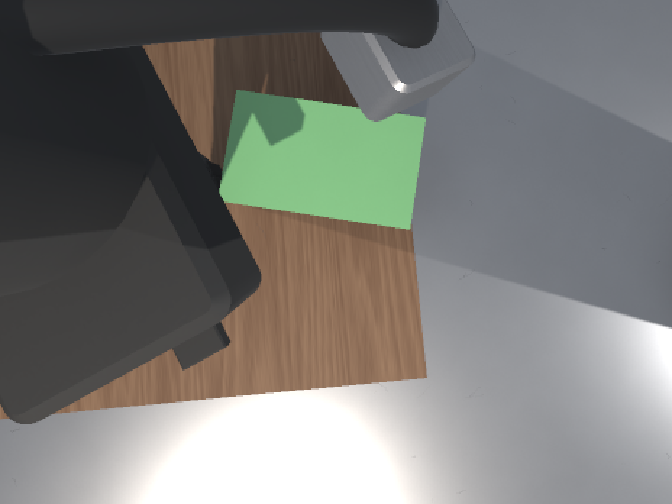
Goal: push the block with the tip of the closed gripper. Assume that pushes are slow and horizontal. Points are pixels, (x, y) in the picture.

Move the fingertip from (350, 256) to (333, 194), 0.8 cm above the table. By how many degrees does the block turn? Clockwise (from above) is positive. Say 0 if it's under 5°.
0

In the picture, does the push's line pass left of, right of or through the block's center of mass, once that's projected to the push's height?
Through it

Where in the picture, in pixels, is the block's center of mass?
(326, 165)

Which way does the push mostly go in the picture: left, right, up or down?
up
